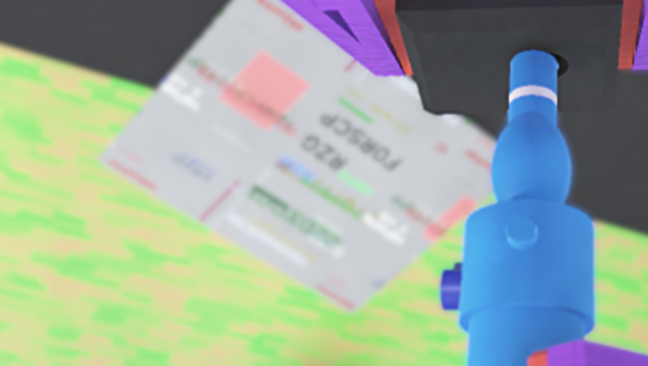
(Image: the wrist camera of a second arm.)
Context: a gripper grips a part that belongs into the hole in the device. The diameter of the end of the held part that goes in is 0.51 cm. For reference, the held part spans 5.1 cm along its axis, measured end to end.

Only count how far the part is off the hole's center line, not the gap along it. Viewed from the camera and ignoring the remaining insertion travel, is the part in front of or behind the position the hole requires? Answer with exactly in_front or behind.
in_front
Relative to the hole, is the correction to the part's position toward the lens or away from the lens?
Away from the lens
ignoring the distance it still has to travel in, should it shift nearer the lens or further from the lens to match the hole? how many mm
further from the lens, 2.8 mm
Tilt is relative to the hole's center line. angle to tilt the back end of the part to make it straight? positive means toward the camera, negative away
-2°
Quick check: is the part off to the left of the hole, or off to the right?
It's off to the left.
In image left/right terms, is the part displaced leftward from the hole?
Yes
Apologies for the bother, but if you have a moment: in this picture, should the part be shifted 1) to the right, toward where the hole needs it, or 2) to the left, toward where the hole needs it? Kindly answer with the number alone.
1
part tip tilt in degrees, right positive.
2
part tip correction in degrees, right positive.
-2
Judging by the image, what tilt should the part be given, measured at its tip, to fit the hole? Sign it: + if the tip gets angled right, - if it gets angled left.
-2°
